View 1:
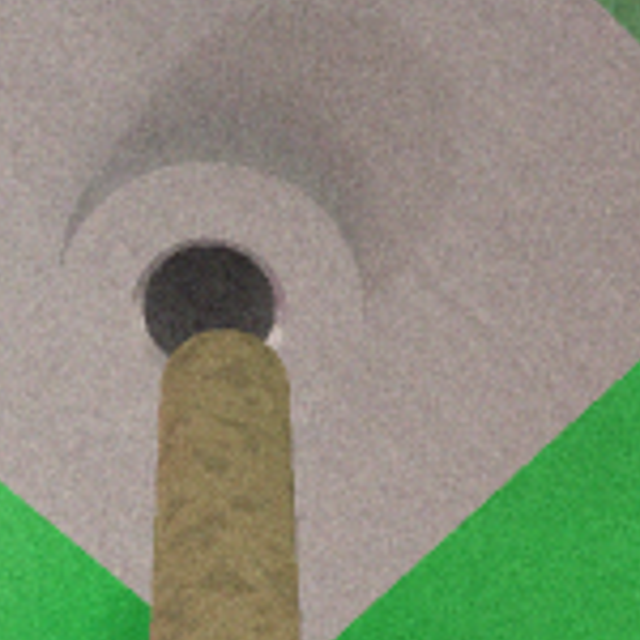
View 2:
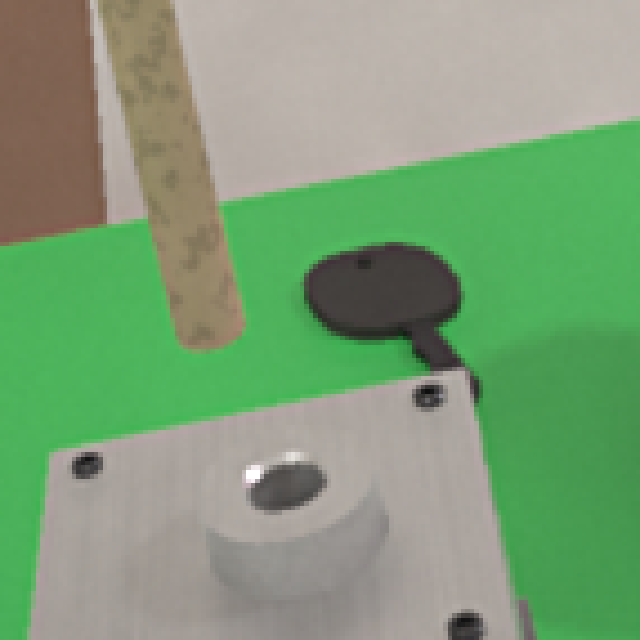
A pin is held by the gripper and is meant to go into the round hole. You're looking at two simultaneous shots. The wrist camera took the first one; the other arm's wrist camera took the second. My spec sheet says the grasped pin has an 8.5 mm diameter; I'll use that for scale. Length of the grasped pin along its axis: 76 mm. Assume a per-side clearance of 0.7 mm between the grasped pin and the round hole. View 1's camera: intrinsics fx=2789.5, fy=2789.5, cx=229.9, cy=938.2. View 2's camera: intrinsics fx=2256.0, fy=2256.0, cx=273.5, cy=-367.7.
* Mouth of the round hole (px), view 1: x=209, y=312
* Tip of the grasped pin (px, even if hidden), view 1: x=224, y=387
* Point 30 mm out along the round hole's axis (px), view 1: x=199, y=494
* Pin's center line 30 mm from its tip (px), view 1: x=225, y=618
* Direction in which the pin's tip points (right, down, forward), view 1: [0.00, -0.60, 0.80]
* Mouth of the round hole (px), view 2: x=285, y=481
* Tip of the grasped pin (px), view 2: x=211, y=333
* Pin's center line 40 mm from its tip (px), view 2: x=140, y=26
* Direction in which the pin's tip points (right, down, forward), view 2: [0.20, 0.96, 0.22]
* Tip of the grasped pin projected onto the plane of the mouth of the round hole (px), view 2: x=252, y=497
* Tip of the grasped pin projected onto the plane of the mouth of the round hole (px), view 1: x=230, y=256
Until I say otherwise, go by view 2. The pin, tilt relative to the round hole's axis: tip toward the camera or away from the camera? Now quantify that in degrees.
Toward, 2°
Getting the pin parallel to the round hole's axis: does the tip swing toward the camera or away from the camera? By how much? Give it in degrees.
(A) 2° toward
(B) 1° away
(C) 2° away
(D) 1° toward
C
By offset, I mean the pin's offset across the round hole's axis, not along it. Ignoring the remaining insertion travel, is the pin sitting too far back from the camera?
No.
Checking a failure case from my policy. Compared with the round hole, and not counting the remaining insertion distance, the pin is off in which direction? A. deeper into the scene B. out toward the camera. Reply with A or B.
B
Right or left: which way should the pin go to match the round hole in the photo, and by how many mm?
Right, 4 mm
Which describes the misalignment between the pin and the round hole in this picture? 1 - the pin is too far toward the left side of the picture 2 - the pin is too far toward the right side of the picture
1
